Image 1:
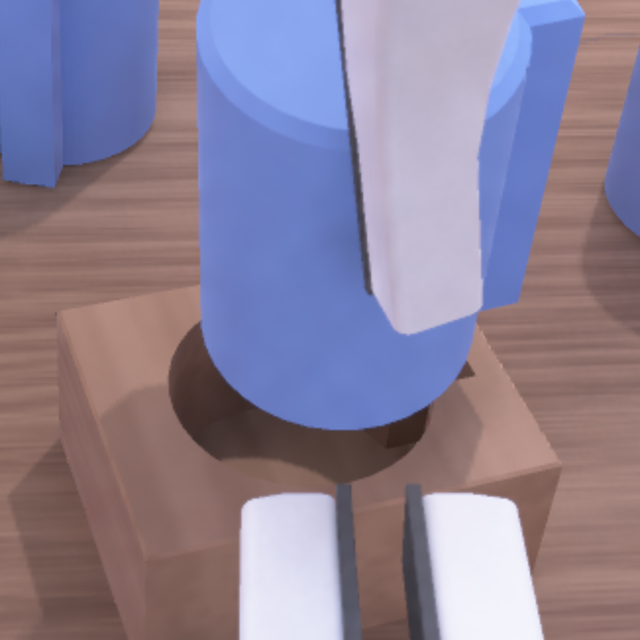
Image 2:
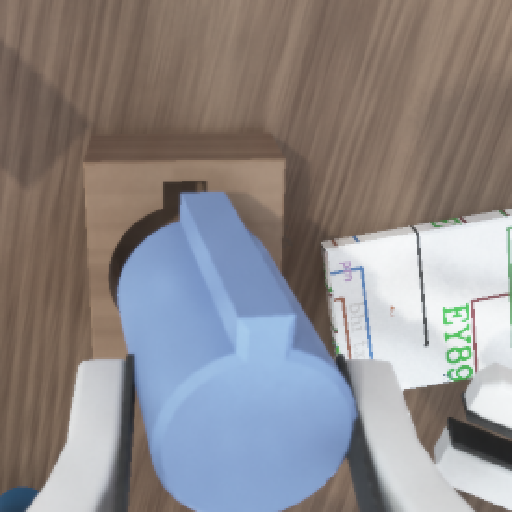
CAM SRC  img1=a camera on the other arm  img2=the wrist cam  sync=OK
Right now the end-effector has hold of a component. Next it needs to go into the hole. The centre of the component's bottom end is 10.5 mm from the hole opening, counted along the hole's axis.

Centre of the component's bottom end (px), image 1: [336, 321]
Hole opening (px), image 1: [301, 383]
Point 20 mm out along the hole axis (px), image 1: [317, 248]
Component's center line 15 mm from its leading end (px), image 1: [344, 231]
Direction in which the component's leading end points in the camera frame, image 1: [-0.02, 0.60, 0.80]
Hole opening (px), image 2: [185, 278]
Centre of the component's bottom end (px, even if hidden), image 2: [196, 287]
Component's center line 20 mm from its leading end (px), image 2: [220, 347]
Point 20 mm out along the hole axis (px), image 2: [189, 323]
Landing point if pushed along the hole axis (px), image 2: [193, 266]
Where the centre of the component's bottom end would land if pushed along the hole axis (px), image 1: [327, 389]
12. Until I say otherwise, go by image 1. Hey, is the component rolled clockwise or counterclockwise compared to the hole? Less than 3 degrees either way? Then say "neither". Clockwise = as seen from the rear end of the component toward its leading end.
neither
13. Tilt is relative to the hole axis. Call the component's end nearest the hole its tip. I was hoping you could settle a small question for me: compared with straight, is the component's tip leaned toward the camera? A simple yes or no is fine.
No
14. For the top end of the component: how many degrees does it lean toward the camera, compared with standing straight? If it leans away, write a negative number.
+10°
